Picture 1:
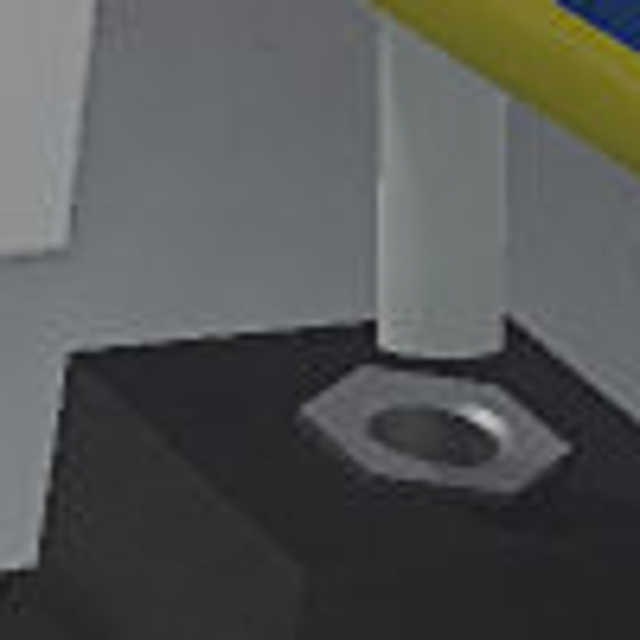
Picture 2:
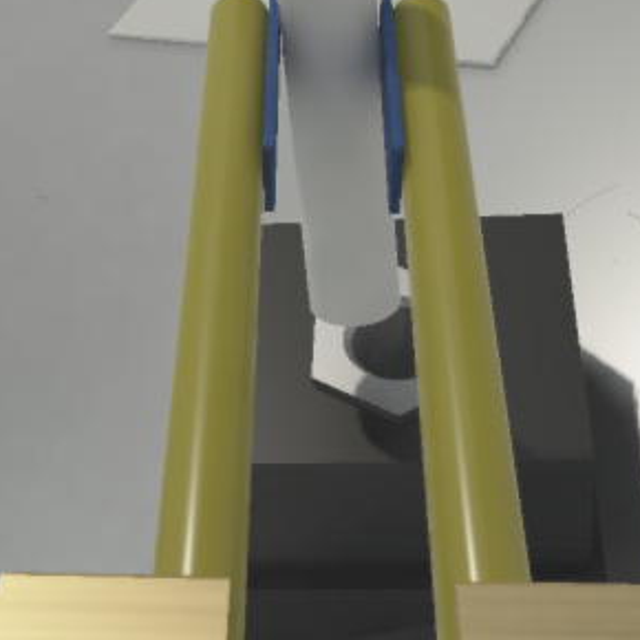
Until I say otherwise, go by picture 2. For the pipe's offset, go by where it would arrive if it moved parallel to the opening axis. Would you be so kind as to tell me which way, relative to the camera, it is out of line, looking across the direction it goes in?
Toward the camera

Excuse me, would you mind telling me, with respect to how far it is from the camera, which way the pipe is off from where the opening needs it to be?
Too near the camera

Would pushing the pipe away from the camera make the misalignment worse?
No

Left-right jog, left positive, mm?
-5.5 mm

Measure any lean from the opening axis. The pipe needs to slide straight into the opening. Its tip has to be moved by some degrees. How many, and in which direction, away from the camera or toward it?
16 degrees, away from the camera.

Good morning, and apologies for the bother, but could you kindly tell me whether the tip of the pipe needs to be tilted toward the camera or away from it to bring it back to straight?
Away
